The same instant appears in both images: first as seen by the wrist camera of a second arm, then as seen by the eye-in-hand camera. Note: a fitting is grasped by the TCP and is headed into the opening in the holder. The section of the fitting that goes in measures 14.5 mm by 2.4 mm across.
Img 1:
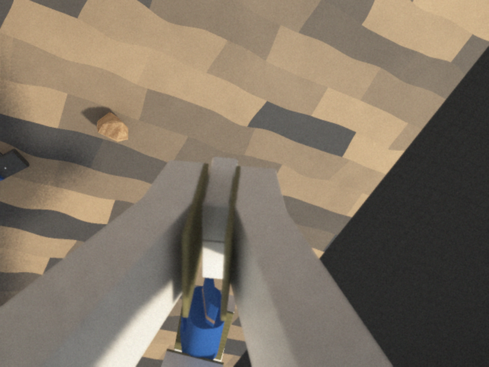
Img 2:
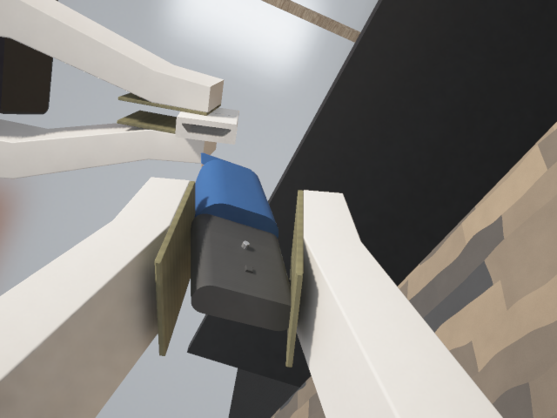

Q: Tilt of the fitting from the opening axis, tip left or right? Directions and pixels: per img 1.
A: Right
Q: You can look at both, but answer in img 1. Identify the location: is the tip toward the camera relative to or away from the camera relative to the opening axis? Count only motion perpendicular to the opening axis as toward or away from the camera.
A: Away
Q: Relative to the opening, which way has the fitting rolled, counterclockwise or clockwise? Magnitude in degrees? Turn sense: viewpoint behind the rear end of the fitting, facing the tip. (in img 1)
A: Clockwise, 15.5 degrees
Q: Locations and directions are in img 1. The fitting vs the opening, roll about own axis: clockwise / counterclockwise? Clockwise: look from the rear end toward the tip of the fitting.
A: Clockwise
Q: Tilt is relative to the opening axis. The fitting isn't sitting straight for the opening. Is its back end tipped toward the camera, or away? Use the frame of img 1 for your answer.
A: Away
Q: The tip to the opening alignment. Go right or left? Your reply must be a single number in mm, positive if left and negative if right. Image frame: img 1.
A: -1.9
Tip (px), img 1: [211, 287]
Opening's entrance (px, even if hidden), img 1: [218, 251]
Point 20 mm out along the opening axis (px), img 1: [217, 299]
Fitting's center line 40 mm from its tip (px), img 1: [197, 345]
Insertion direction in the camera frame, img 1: [0.05, -0.79, -0.61]
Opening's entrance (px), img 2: [206, 130]
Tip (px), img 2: [225, 164]
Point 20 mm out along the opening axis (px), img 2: [200, 147]
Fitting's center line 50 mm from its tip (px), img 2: [241, 279]
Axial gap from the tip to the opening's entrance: 24.1 mm
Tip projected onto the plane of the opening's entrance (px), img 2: [229, 142]
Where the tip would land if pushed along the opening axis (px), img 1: [212, 231]
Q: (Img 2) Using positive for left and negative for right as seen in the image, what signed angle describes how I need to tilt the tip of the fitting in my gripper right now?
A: -5.9°
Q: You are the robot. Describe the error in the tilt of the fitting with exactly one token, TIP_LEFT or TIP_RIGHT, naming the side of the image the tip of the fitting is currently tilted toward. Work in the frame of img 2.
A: TIP_LEFT
